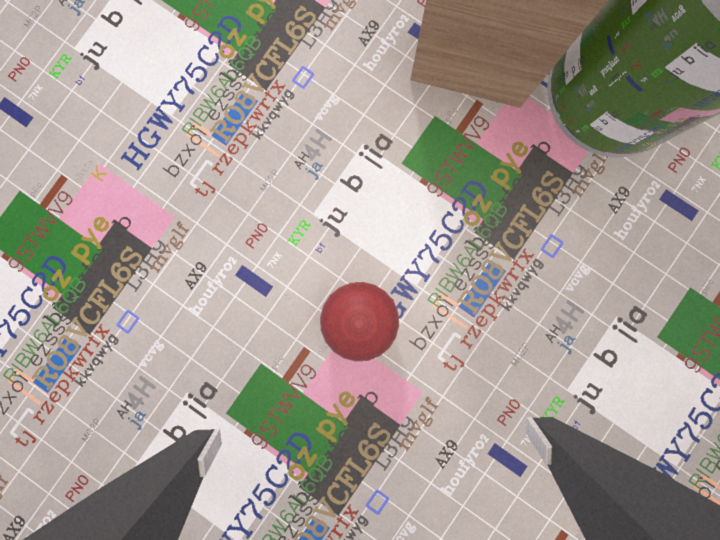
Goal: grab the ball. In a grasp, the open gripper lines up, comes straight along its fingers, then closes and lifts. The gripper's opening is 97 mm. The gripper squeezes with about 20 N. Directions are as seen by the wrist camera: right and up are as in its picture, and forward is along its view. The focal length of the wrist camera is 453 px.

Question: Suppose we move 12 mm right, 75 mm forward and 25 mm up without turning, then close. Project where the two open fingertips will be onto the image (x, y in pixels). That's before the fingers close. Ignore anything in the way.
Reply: [294, 327] and [494, 320]

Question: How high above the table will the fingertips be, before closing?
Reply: 22 mm

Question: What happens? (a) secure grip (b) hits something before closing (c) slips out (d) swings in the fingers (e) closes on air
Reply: a
